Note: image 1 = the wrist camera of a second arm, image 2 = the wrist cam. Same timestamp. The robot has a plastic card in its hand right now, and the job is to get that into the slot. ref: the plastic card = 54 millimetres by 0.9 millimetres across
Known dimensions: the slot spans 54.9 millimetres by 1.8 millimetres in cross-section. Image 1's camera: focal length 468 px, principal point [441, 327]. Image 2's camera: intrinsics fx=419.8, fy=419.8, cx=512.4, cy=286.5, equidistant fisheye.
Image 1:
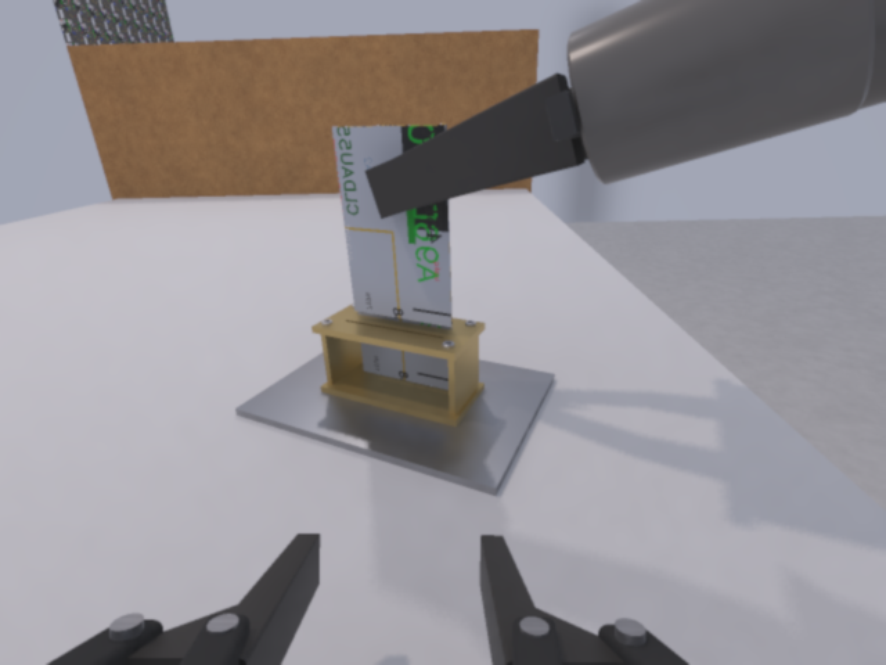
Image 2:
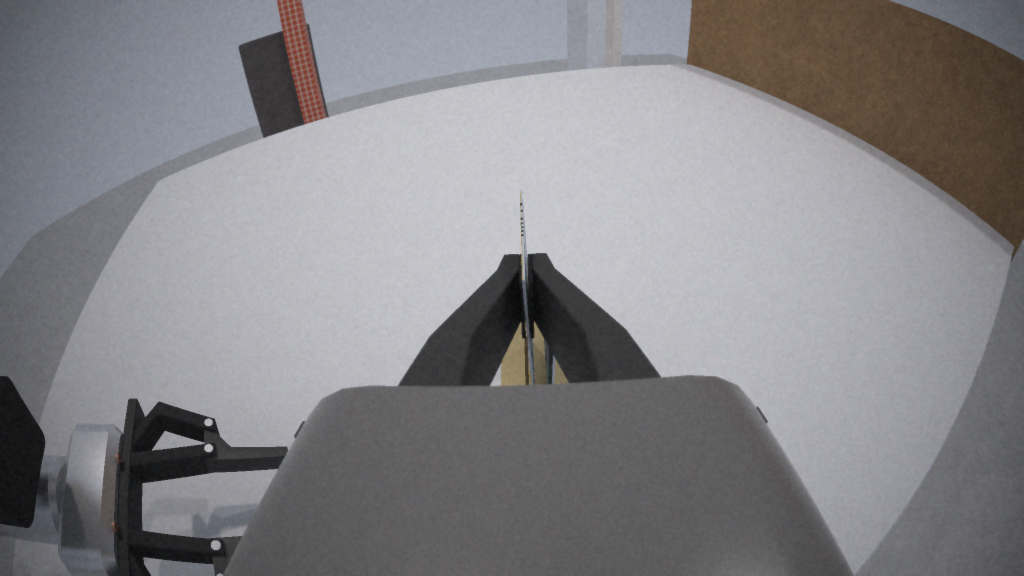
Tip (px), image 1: [401, 318]
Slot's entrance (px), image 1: [392, 328]
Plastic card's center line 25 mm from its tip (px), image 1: [397, 269]
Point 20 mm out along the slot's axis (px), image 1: [389, 289]
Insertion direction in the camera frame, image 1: [0.03, 0.92, 0.40]
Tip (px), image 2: [533, 378]
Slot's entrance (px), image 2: [527, 377]
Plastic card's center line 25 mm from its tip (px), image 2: [531, 344]
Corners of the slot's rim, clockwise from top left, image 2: [524, 337], [527, 337], [530, 424], [526, 424]
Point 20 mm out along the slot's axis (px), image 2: [526, 352]
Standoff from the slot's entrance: 5 mm
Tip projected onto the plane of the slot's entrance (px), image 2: [533, 383]
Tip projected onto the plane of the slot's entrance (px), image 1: [401, 327]
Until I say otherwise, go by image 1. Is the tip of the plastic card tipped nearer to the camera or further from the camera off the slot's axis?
Further
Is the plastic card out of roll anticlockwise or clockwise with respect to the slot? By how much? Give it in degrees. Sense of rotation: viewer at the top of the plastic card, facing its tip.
0.0°
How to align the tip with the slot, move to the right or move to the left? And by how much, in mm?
5 mm left
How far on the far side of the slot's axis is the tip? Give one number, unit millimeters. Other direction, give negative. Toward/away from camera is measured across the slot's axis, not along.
1
